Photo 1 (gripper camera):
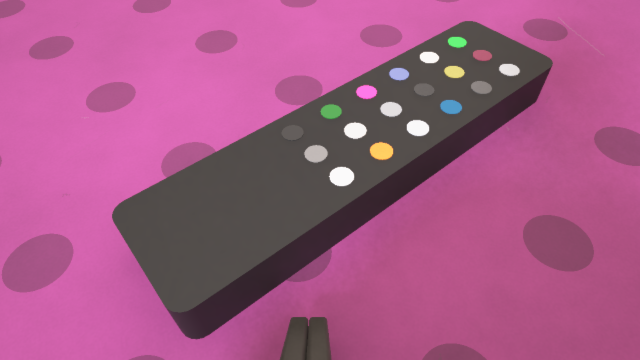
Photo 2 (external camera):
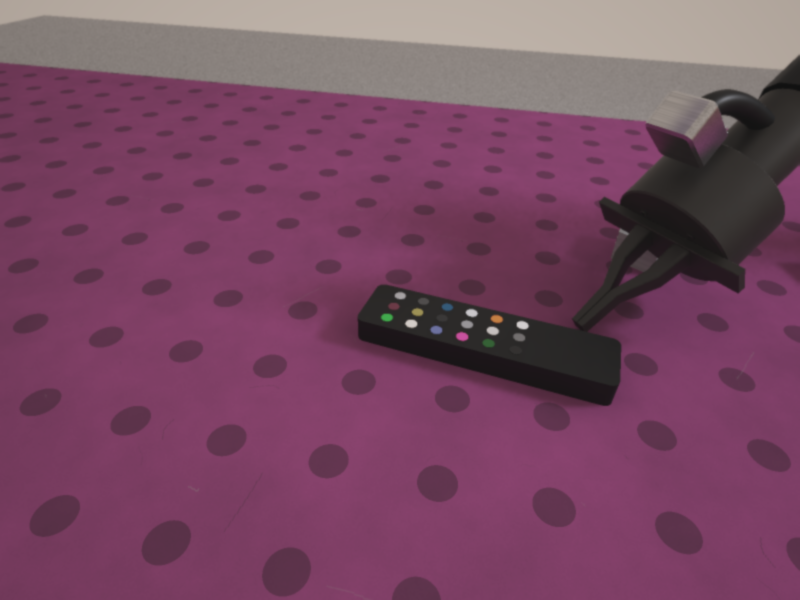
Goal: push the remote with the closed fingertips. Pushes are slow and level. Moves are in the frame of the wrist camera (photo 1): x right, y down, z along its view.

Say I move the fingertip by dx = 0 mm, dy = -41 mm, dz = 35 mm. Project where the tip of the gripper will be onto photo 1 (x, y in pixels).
[311, 173]

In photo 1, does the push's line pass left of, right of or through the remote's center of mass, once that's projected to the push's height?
Left of it

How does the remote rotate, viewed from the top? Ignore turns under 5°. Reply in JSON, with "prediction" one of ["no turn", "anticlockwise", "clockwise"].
{"prediction": "clockwise"}
